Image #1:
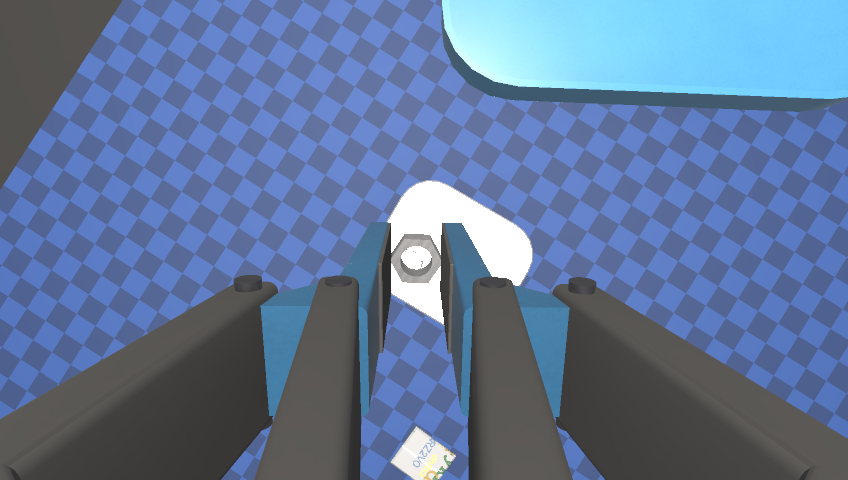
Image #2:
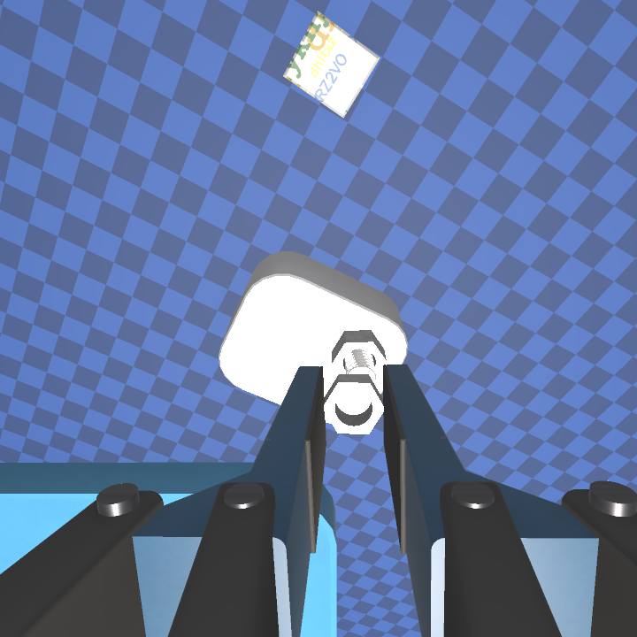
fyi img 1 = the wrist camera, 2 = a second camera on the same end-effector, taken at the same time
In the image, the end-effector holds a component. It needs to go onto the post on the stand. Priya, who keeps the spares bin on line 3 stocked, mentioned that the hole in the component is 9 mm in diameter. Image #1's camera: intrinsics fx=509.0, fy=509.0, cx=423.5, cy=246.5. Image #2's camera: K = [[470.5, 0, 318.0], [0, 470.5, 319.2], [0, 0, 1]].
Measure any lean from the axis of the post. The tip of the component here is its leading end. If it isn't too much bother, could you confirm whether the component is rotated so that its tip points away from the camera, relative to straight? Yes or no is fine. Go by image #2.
Yes
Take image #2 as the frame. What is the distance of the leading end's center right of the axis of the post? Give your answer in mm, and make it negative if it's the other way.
-2.4
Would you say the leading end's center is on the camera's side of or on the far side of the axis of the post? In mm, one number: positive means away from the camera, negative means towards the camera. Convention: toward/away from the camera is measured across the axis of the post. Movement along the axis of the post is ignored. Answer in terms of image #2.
2.4
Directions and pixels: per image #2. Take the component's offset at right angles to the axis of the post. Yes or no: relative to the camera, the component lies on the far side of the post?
Yes
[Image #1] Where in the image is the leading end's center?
(416, 254)
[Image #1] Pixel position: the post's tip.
(409, 263)
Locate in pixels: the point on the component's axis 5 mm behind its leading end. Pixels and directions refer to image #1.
(416, 259)
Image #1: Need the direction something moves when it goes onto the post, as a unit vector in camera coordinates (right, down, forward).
[0.02, 0.03, 1.00]
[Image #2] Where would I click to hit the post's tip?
(361, 378)
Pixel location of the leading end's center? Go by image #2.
(353, 398)
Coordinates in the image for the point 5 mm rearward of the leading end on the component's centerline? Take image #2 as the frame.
(353, 405)
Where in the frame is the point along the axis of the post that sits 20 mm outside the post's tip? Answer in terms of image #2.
(366, 432)
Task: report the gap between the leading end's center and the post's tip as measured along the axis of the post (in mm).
4.6 mm
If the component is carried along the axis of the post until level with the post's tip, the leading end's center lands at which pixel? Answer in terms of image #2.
(352, 386)
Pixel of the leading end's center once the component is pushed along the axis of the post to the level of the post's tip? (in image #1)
(416, 254)
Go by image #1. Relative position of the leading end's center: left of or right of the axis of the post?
Right
